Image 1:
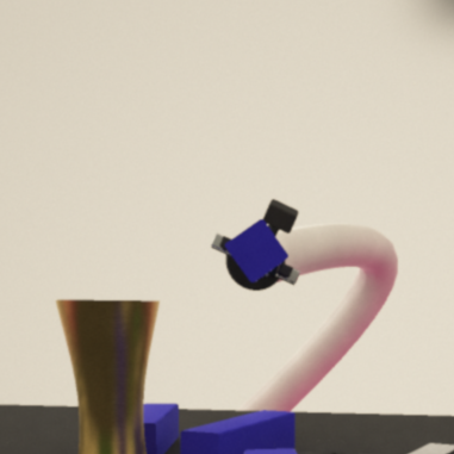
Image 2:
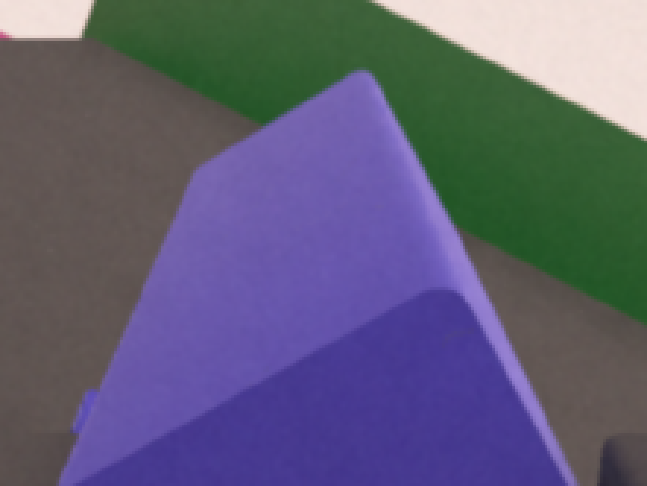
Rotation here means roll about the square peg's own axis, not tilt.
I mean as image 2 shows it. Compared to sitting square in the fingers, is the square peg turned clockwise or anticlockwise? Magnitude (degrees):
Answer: anticlockwise, 30.4 degrees
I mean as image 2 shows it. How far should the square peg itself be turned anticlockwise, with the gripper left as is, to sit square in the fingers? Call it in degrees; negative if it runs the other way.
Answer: -30.4
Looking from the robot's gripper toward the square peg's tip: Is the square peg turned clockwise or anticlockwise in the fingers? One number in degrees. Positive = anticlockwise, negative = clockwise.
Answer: 30.4
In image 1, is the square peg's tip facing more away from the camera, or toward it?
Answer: toward
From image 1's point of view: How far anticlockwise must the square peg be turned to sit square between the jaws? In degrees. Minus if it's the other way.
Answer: 30.4
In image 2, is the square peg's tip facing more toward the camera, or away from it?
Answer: away
